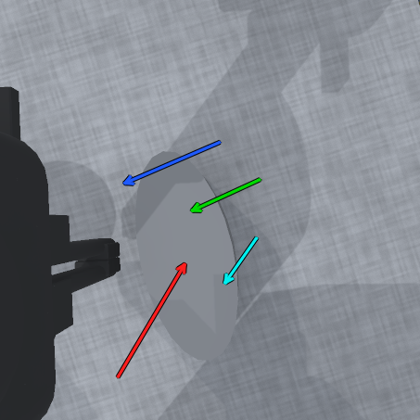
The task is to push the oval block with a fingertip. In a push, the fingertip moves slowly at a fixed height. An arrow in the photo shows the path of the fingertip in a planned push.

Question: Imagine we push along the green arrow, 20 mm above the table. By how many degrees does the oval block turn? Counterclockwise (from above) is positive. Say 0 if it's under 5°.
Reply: 21
